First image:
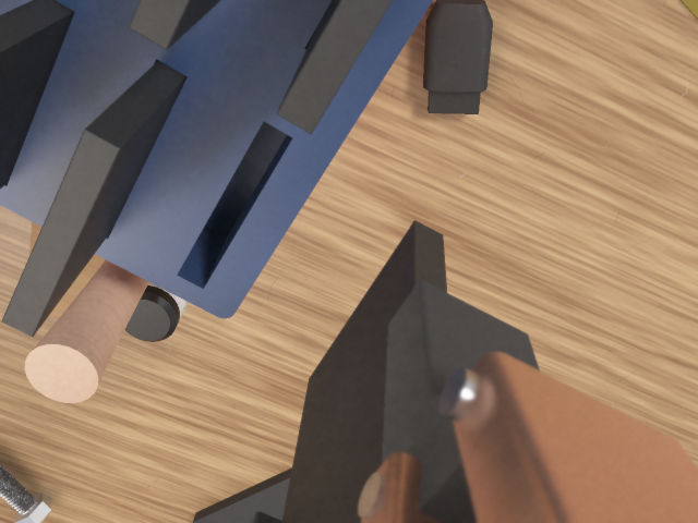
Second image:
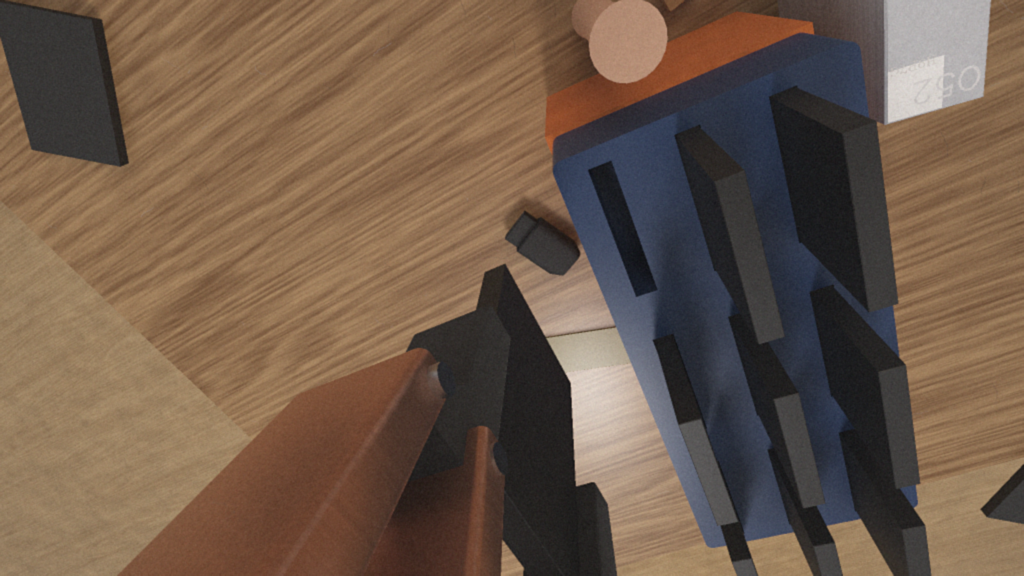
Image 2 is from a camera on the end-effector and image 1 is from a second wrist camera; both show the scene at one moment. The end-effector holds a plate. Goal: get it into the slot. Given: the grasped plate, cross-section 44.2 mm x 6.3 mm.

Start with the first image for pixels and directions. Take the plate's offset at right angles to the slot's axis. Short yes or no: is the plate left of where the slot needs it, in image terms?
No
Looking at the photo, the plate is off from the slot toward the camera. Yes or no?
No
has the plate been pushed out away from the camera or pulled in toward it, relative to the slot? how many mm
pushed out away from the camera, 1.5 mm
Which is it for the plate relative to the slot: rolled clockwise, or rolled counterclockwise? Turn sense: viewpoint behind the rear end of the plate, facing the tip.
counterclockwise
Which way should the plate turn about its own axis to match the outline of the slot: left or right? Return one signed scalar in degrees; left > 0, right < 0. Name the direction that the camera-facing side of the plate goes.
-2
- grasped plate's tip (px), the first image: (371, 310)
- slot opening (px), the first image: (231, 210)
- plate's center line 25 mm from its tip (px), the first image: (365, 390)
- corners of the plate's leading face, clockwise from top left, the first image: (414, 219), (443, 234), (334, 389), (309, 377)
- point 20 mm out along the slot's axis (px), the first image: (211, 254)
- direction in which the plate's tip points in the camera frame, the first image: [0.07, -0.50, 0.86]
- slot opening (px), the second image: (624, 233)
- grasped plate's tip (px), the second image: (530, 330)
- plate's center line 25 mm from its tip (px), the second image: (526, 386)
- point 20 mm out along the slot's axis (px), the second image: (633, 263)
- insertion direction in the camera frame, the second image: [0.07, -0.50, 0.86]
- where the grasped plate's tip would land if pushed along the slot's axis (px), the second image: (532, 290)
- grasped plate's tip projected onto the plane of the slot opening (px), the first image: (376, 255)
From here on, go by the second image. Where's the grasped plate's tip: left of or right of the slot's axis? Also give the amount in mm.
29.8 mm left
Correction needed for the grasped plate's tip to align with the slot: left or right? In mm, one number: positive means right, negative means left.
29.8
